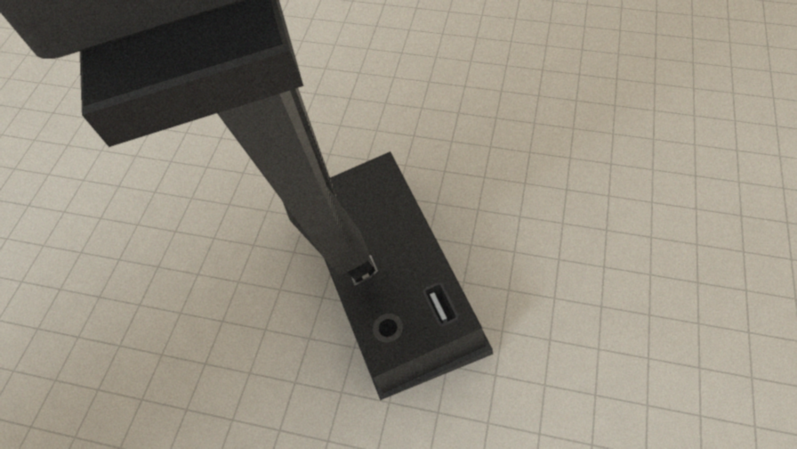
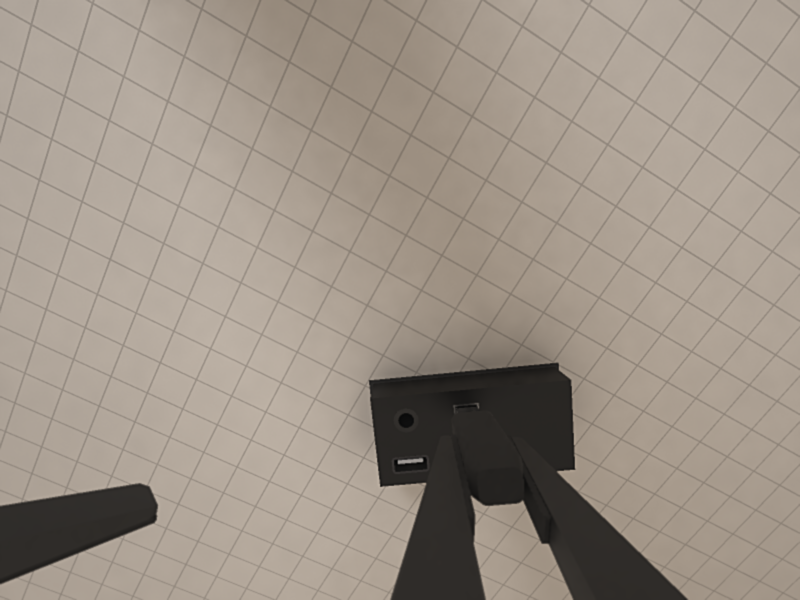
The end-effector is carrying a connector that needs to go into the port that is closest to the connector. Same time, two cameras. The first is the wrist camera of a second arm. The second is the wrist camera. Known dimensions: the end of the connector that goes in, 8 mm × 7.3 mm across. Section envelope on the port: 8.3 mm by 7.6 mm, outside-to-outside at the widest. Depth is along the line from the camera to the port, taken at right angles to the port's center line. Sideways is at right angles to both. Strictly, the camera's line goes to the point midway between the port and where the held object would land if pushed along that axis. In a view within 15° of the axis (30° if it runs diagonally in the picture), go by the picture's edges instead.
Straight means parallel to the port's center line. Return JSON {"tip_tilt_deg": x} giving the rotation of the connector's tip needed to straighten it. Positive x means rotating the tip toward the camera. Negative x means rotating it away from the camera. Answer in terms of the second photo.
{"tip_tilt_deg": 7}
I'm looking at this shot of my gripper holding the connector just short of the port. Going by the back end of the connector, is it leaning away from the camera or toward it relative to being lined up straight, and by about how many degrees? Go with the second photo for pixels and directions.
Toward the camera, 7°
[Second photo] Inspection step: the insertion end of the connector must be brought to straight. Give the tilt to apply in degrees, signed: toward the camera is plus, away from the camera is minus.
7°
